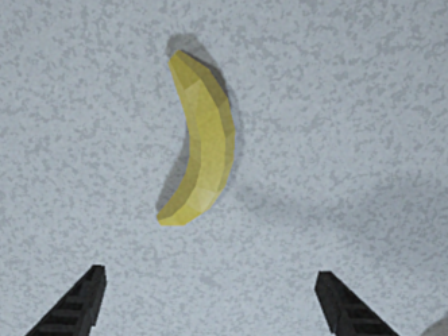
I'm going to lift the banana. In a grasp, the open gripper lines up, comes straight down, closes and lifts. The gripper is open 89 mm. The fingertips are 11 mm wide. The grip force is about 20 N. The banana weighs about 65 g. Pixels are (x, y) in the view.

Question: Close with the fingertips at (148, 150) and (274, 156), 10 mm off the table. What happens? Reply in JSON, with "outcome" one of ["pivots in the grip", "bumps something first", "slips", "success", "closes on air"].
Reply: {"outcome": "success"}
